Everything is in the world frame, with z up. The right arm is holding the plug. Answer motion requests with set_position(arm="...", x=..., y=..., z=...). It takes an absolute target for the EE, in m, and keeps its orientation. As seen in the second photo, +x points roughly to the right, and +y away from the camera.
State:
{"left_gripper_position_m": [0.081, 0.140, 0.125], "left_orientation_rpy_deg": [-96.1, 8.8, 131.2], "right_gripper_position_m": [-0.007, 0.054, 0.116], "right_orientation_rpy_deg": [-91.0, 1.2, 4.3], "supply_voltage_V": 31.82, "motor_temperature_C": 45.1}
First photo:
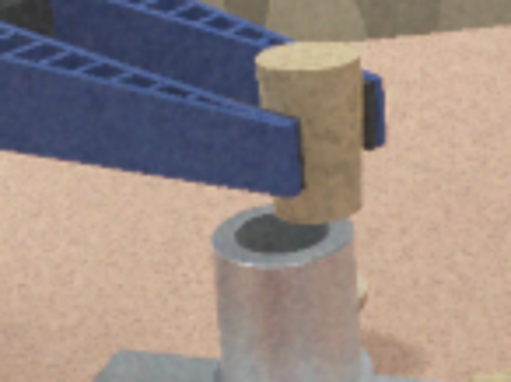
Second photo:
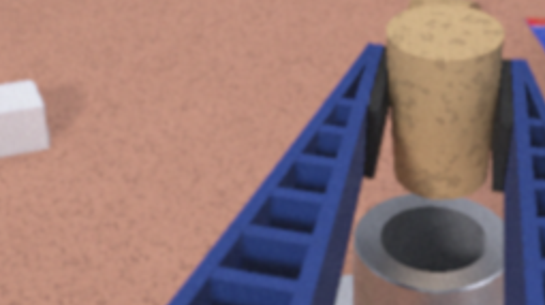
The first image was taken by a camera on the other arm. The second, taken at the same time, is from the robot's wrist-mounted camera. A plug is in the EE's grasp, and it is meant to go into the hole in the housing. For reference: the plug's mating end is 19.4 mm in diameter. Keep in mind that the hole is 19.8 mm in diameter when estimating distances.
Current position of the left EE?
[0.081, 0.140, 0.125]

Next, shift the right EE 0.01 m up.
set_position(arm="right", x=-0.007, y=0.054, z=0.126)
